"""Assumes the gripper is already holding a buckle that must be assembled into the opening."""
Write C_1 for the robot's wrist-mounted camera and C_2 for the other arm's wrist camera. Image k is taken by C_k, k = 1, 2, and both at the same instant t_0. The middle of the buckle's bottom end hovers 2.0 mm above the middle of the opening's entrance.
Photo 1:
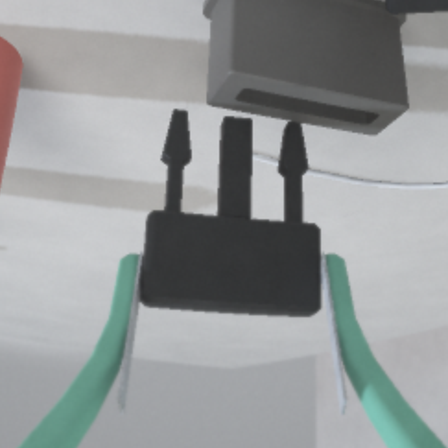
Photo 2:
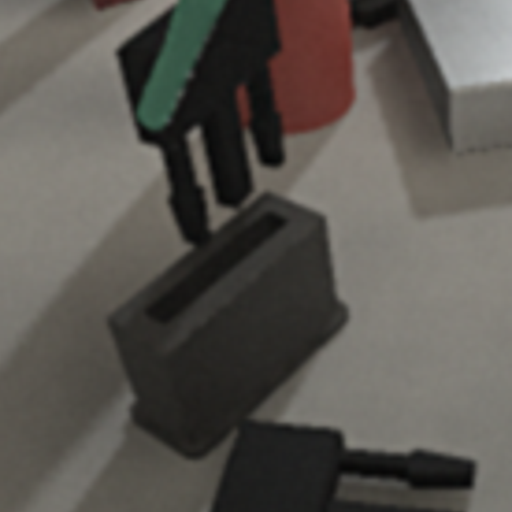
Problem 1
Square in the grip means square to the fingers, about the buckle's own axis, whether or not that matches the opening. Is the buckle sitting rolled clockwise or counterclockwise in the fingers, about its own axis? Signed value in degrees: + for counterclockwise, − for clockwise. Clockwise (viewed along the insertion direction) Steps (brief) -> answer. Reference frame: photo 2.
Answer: Across its leading end, its midline runs from [226, 197] to [246, 203]
Square in the fingers, that would run from [224, 198] to [247, 201]
So it's rolled about 11° clockwise
Answer: -11
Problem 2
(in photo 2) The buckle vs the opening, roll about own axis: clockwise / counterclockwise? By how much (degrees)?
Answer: Counterclockwise, 9 deg
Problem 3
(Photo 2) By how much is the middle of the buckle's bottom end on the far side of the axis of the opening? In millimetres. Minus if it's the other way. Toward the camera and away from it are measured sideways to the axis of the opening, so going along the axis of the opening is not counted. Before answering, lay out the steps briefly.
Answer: Photo 2: leading end at [236, 200], opening at [218, 264]
Photo 1: leading end at [236, 120], opening at [309, 107]
Let g be the gap along the axis, d the offset away from photo 2's camera, and s the offset to the right in photo 2
s ≈ 5.8 mm
In photo 2 it looks 11.3 mm out along the axis: 0.77 g + 0.64 d - 0.01 s = 11.3
In photo 1 it looks -16.3 mm across the axis (right is positive): -0.9 d - 0.43 s = -16.3
Solving: g = 2.0 mm, d = 15.3 mm
Answer: 15.3
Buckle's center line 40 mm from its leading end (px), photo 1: [231, 297]
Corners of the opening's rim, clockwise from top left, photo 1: [243, 87], [381, 114], [368, 125], [233, 100]
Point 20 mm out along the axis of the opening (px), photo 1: [311, 192]
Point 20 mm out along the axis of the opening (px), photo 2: [197, 176]
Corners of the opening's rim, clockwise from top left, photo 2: [141, 312], [267, 209], [291, 220], [165, 326]
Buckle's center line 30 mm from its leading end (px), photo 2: [208, 64]
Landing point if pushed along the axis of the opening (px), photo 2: [238, 208]
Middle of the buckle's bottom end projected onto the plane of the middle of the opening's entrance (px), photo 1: [236, 112]
